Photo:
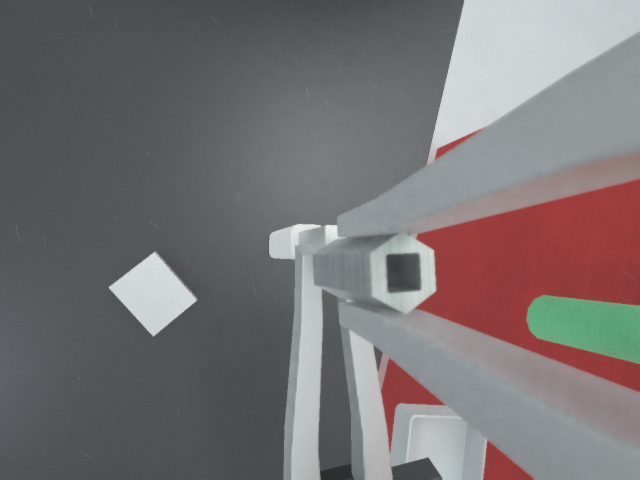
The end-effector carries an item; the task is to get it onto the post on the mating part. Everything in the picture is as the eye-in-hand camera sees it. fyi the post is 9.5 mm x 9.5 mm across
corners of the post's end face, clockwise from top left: (325, 225), (350, 226), (349, 251), (325, 251)
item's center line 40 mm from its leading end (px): (389, 271)

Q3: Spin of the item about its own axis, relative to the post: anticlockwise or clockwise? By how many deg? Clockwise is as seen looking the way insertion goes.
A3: anticlockwise, 4 deg

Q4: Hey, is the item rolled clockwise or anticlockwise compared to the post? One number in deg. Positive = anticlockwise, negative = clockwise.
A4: 4
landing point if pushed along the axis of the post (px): (335, 268)

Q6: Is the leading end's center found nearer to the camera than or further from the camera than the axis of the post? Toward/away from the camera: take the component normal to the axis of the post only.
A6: nearer
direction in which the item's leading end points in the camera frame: [-0.32, 0.04, 0.95]
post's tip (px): (337, 238)
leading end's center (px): (337, 268)

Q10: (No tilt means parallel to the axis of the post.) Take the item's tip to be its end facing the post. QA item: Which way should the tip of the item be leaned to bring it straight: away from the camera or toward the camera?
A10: The tip should be leaned 2° away from the camera.

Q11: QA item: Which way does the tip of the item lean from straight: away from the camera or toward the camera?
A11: The tip leans 2° toward the camera.
